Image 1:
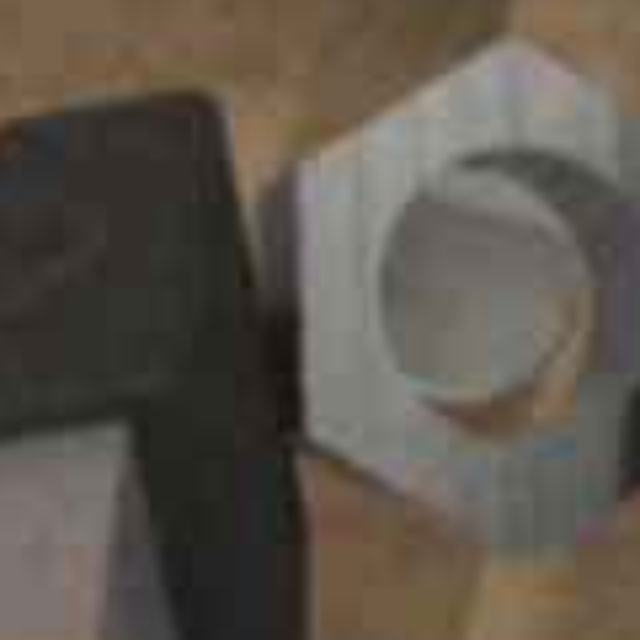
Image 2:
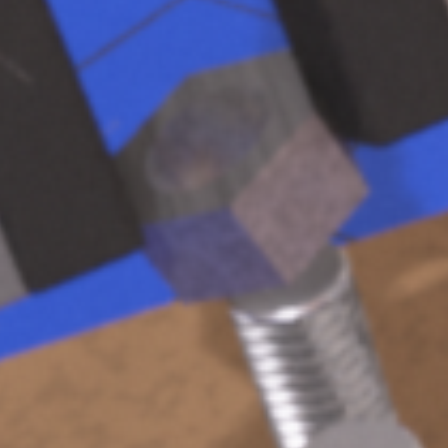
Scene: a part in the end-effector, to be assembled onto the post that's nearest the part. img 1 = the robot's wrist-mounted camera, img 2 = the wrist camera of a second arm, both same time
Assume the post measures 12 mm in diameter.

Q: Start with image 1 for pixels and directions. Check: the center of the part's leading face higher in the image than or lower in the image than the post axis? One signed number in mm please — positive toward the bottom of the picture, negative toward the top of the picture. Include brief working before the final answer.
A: Leading end at [461, 305], post at [461, 280]
Gap along the axis ≈ 5.8 mm
Pushed straight on, it lands at [463, 309]
Its miss has a component of 28.2 px toward the bottom of the picture
Scale that way ≈ 20.63 px/mm
Offset = 28.2 / 20.63 = 1.4 mm
Final answer: 1.4

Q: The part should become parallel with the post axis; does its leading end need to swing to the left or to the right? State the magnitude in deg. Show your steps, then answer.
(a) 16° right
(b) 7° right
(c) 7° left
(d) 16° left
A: Leading end at [461, 305]
10 mm back along its center line: [521, 294]
If it were straight, that would be at [457, 297]
The difference has a component of 64.0 px to the right
At about 23.34 px/mm, that's 64.0 / 23.34 = 2.7 mm
Its rear end leans asin(2.7 / 10) = 16° that way, so its leading end points to the left
Final answer: a
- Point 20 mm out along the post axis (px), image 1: [452, 260]
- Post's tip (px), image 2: [285, 274]
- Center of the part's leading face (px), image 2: [266, 215]
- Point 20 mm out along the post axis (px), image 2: [227, 92]
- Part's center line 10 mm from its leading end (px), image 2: [208, 139]
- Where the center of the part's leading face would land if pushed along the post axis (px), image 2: [282, 265]
